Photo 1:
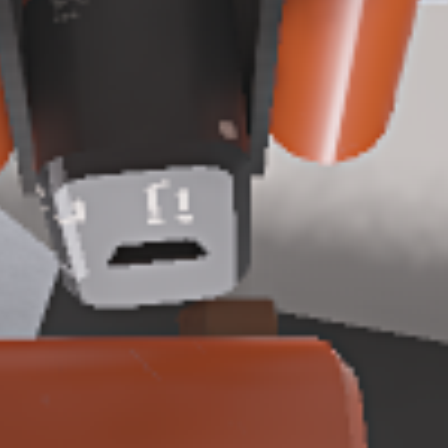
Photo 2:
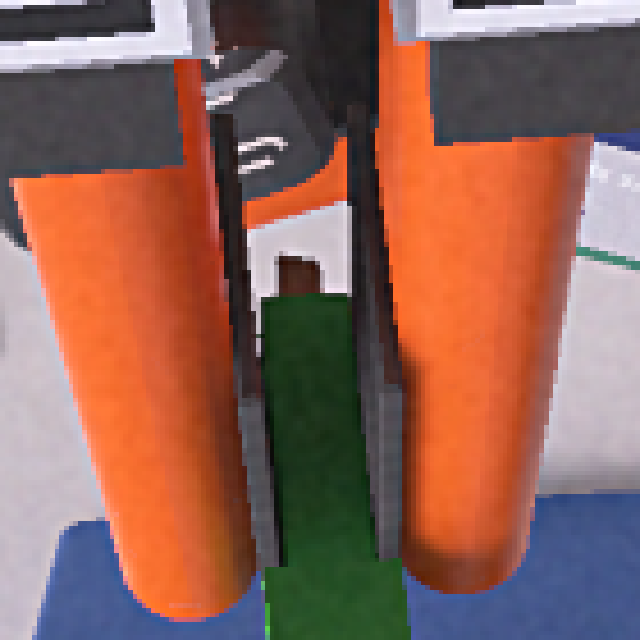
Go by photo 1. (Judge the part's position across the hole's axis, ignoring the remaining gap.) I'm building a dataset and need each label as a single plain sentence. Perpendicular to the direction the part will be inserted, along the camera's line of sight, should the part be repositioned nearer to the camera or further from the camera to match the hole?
It should be repositioned further from the camera.
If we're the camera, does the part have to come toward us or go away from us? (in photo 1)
away from us
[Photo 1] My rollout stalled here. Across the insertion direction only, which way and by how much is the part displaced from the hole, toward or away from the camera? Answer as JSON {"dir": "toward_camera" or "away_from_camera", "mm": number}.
{"dir": "toward_camera", "mm": 11.5}
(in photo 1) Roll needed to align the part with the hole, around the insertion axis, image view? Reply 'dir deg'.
ccw 20
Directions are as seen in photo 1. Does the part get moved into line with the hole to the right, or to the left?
left
